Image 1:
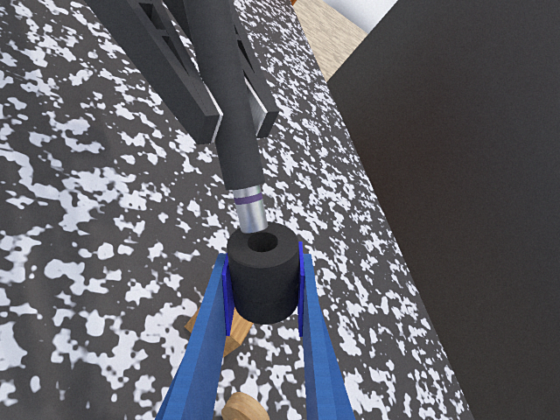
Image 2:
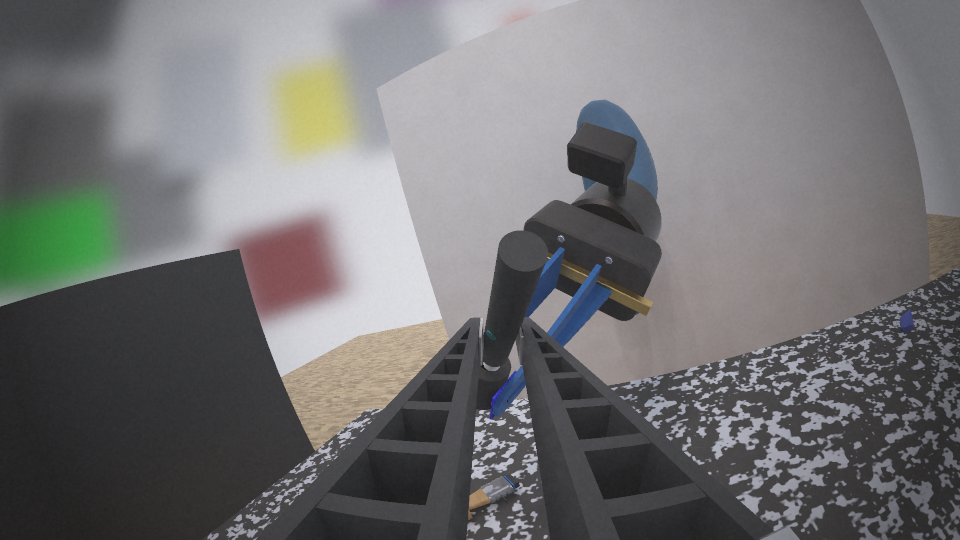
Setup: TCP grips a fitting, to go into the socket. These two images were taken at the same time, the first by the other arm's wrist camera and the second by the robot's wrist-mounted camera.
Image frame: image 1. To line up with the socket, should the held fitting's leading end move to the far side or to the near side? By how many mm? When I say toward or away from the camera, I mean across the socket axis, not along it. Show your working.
Image 1: tip at (254, 228), socket at (262, 241)
Image 2: tip at (492, 362), socket at (489, 363)
Let g be the gap along the axis, d the offset away from image 1's camera, and s the offset to the right in image 1
s ≈ -2.0 mm
In image 1 it looks 3.7 mm out along the axis: 0.77 g + 0.63 d + 0.01 s = 3.7
In image 2 it looks 0.4 mm out along the axis: 0.67 g - 0.7 d + 0.24 s = 0.4
Solving: g = 3.3 mm, d = 1.9 mm
Answer: near side, 1.9 mm
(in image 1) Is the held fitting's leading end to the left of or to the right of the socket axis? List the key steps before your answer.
Tip at (254, 228), socket at (262, 241)
Gap along the axis ≈ 3.3 mm
Pushed straight in, it lands at (255, 238)
Its miss has a component of 7.0 px left
Scale that way ≈ 3.55 px/mm
Offset = 7.0 / 3.55 = 2.0 mm
Answer: left
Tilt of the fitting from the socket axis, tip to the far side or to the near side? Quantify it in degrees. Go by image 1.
near side, 23°
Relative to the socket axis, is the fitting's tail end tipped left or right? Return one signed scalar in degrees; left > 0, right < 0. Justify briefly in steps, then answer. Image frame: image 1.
Tip at (254, 228)
50 mm back along its center line: (214, 41)
If it were straight, that would be at (240, 37)
The difference has a component of 29.1 px left
At about 4.37 px/mm, that's 29.1 / 4.37 = 6.7 mm
Its tail end leans asin(6.7 / 50) = 8° that way, so its tip points right
Answer: 8
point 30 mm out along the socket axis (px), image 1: (256, 144)
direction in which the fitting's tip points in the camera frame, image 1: [0.19, 0.96, 0.21]
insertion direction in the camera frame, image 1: [0.02, 0.82, 0.57]
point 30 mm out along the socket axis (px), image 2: (502, 312)
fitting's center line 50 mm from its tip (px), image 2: (505, 314)
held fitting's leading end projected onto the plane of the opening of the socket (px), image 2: (490, 367)
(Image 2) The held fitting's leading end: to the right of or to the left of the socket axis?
right
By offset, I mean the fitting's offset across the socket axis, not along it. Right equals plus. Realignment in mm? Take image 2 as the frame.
-1.3 mm
